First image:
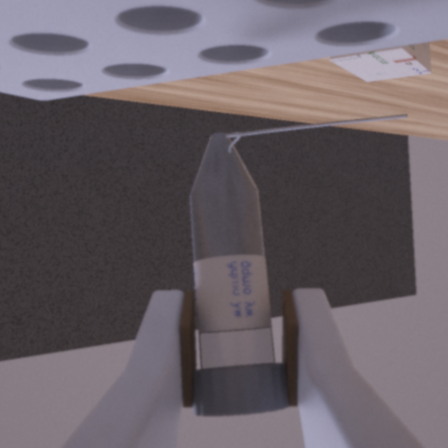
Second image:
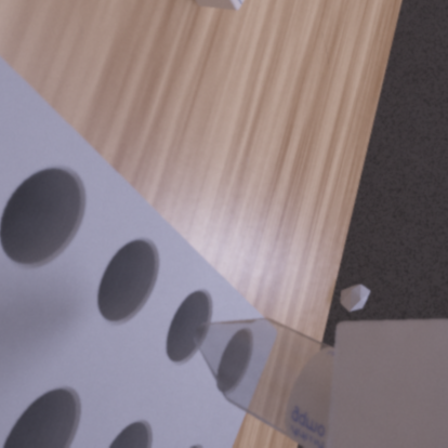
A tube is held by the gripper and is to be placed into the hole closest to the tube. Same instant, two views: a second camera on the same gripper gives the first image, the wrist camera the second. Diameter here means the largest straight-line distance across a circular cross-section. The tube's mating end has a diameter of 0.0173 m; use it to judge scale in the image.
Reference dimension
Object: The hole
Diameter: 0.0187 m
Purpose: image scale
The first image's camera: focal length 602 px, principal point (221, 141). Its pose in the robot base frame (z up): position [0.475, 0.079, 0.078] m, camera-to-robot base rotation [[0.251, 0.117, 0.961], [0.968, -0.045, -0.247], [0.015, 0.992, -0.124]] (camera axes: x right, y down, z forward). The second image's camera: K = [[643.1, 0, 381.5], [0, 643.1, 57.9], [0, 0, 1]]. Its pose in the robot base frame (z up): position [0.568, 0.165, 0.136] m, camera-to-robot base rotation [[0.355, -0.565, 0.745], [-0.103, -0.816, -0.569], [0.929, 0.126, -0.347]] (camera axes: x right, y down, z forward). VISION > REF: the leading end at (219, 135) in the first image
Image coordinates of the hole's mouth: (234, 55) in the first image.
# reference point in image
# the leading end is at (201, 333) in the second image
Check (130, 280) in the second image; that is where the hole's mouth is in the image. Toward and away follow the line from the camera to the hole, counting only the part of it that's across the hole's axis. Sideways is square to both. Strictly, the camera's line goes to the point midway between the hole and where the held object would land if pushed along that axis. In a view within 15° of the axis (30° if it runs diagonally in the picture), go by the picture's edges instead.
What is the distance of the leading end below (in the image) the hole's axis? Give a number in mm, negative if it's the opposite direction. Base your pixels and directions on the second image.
5.8

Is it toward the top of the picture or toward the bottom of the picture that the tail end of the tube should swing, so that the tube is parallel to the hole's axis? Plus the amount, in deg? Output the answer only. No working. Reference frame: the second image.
Up, 7 deg

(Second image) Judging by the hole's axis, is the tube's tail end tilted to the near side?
Yes
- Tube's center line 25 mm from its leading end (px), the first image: (227, 231)
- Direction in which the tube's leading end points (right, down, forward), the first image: [-0.08, -0.94, 0.32]
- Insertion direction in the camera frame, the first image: [-0.01, -0.99, 0.12]
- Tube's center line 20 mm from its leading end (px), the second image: (268, 368)
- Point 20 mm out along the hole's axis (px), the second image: (201, 302)
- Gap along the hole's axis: 22.3 mm
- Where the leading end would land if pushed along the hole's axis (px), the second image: (121, 306)
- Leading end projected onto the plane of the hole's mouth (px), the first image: (218, 51)

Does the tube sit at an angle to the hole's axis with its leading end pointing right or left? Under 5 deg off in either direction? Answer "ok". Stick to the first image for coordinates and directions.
ok

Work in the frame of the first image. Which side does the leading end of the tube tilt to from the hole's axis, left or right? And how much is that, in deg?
Left, 4 deg
